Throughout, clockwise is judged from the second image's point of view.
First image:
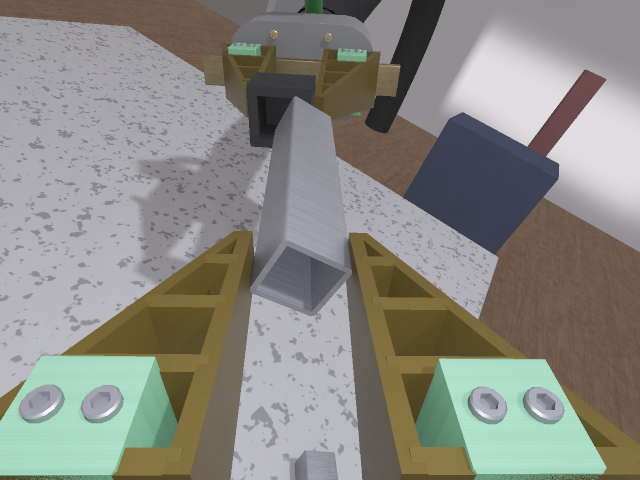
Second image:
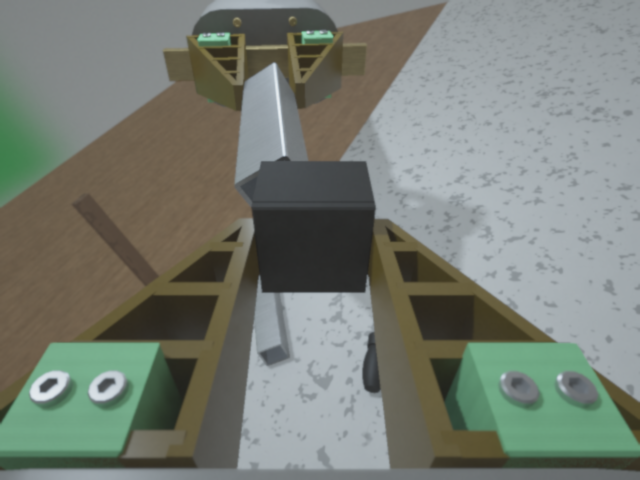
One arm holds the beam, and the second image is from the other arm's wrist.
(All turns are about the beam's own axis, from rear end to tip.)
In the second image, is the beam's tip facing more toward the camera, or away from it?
Toward

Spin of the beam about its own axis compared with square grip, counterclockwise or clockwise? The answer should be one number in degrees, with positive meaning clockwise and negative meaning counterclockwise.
-29
